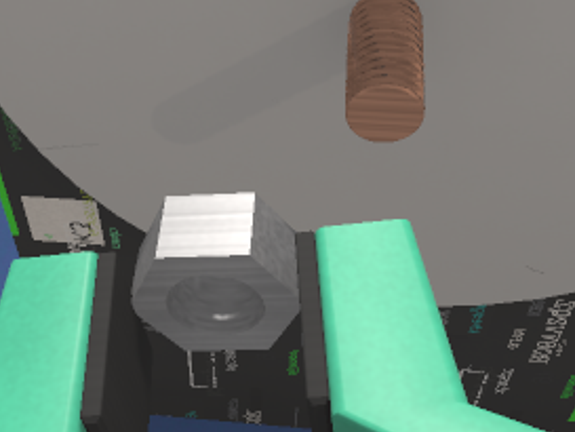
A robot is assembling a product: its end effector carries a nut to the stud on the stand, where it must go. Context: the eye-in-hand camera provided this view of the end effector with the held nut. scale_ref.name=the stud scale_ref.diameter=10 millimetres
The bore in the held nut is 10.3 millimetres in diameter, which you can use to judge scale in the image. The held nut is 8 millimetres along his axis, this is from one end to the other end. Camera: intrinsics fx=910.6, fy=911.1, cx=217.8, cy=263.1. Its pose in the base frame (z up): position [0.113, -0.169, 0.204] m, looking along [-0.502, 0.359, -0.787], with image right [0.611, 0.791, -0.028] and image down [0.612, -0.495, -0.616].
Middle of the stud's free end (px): [384, 116]
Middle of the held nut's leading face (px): [222, 243]
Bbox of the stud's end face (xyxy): [345, 86, 424, 144]
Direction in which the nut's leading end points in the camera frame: [0.09, -0.77, 0.63]
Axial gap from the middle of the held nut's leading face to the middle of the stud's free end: 22.9 mm
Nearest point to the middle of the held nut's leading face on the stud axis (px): [384, 261]

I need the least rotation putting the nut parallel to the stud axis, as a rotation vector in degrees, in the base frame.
[1, 1, -1]

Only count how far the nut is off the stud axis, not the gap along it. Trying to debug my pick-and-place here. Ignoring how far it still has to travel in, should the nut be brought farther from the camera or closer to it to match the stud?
Farther

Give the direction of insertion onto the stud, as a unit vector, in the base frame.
[-0.72, 0.70, 0.00]

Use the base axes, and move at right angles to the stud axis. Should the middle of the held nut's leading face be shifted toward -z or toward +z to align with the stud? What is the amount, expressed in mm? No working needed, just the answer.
1.1 mm -z
